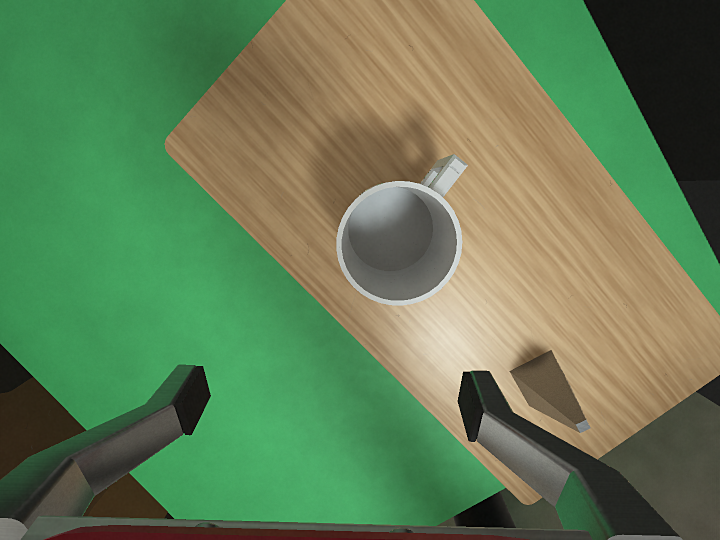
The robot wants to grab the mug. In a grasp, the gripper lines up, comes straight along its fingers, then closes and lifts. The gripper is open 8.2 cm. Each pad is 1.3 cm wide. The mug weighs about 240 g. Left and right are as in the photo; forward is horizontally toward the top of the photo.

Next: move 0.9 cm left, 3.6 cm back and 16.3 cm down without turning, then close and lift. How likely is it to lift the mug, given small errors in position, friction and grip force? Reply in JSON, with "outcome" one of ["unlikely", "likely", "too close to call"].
{"outcome": "unlikely"}

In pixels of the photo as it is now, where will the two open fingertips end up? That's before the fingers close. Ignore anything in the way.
(289, 314) and (393, 316)

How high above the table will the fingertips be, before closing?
6.2 cm

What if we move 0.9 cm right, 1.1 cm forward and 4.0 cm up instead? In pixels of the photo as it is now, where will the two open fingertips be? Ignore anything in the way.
(162, 433) and (552, 442)

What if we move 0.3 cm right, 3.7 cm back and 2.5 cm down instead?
(249, 430) and (446, 434)

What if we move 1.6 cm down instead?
(226, 358) and (449, 362)

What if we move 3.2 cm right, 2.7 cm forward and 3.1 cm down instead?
(317, 278) and (528, 281)
